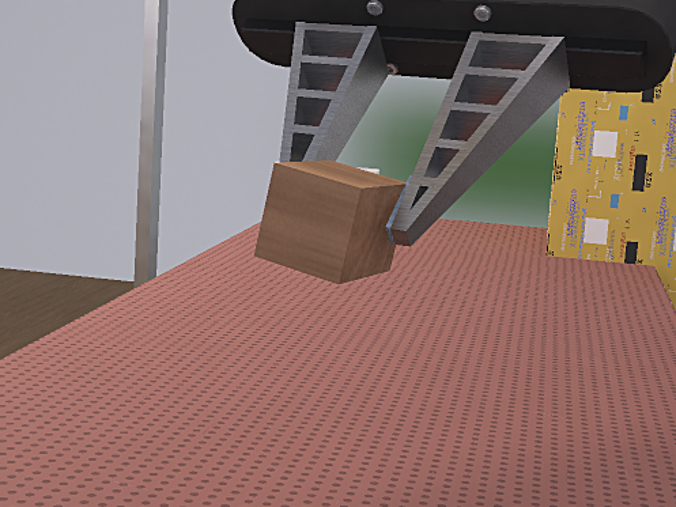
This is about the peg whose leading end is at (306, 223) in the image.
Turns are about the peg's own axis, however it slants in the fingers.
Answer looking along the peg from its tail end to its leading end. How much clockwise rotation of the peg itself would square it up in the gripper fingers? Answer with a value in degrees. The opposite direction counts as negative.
9

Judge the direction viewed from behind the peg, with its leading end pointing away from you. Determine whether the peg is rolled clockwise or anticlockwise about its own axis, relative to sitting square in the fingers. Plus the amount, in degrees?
anticlockwise, 9°

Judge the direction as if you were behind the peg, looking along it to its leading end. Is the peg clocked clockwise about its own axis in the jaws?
no
